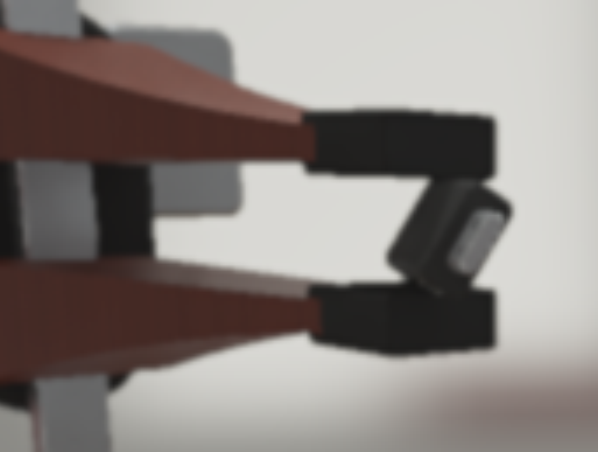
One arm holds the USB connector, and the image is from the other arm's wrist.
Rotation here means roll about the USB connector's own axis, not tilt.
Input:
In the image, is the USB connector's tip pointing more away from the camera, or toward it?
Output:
Toward

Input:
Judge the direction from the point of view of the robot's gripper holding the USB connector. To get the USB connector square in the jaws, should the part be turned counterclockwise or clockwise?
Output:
Clockwise
